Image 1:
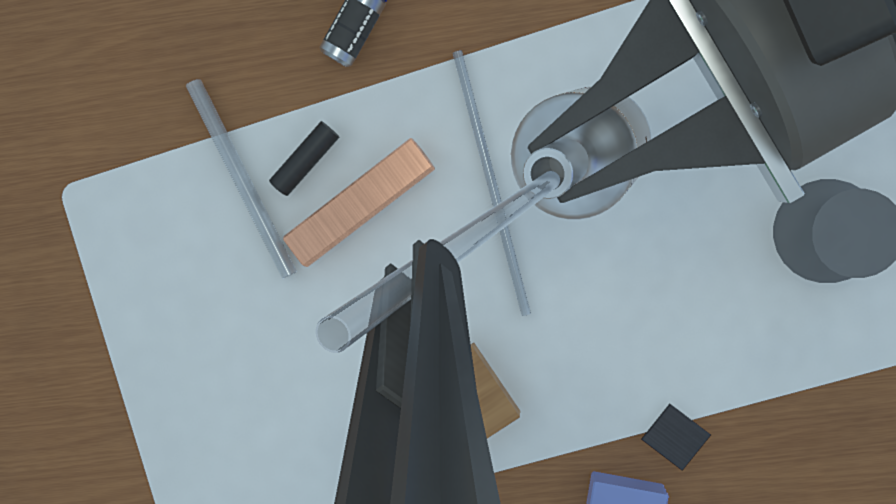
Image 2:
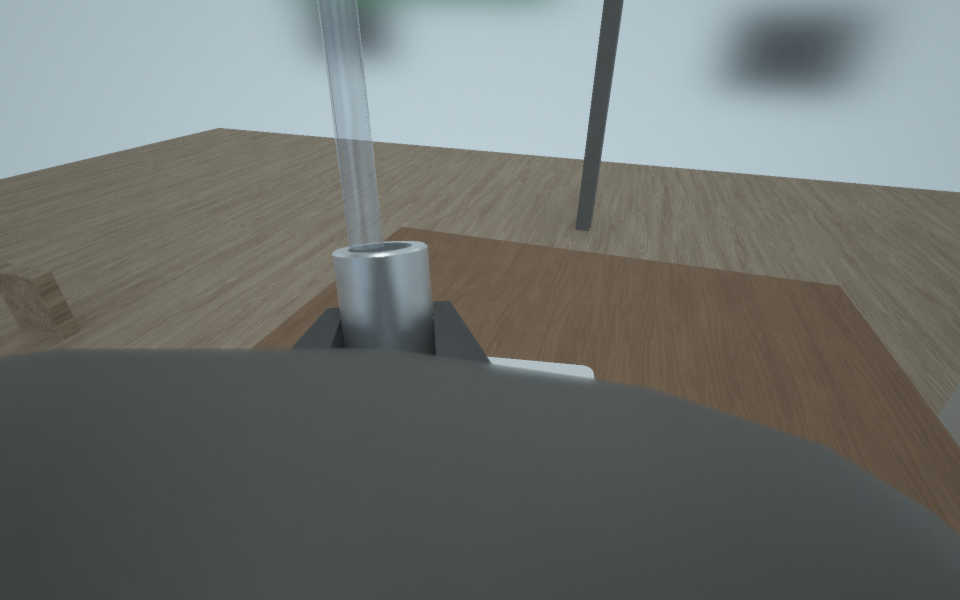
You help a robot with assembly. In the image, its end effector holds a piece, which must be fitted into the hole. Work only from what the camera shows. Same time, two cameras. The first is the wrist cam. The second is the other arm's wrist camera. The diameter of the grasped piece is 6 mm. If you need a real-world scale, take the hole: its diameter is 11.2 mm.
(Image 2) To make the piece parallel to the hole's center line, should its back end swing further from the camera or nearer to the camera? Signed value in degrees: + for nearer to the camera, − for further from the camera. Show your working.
Tip at [366, 247]
30 mm back along its center line: [344, 61]
If it were straight, that would be at [344, 61]
The difference has a component of 0.0 px nearer to the camera
At about 1.53 px/mm, that's 0.0 / 1.53 = 0.0 mm
Its back end leans asin(0.0 / 30) = 0° that way
=> 0

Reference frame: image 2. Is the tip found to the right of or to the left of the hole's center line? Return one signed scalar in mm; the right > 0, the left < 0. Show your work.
Tip at [366, 247], hole at [380, 247]
Gap along the axis ≈ 0.1 mm
Pushed straight in, it lands at [366, 248]
Its miss has a component of 13.6 px to the left
Scale that way ≈ 5.77 px/mm
Offset = 13.6 / 5.77 = 2.4 mm
=> -2.4
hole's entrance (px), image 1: [547, 173]
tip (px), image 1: [550, 180]
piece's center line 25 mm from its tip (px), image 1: [533, 192]
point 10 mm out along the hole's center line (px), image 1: [540, 178]
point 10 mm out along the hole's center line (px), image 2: [373, 189]
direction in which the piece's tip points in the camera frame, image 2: [0.06, 0.97, 0.25]
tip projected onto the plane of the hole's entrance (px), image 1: [551, 180]

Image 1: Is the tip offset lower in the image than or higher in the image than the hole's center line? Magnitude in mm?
lower, 2.0 mm

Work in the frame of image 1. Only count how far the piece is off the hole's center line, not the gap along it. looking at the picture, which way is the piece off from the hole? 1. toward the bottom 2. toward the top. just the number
1
